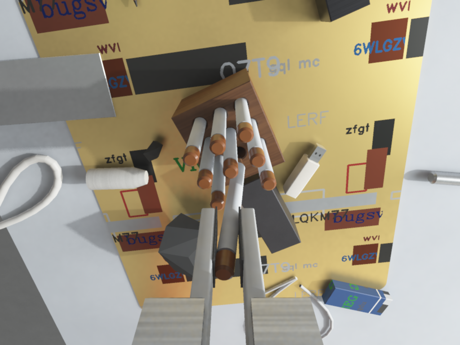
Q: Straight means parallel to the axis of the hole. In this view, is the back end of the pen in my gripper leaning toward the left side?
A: Yes
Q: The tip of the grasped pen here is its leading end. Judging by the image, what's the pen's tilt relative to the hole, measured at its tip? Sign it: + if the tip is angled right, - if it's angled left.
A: 6°
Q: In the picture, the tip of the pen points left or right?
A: right
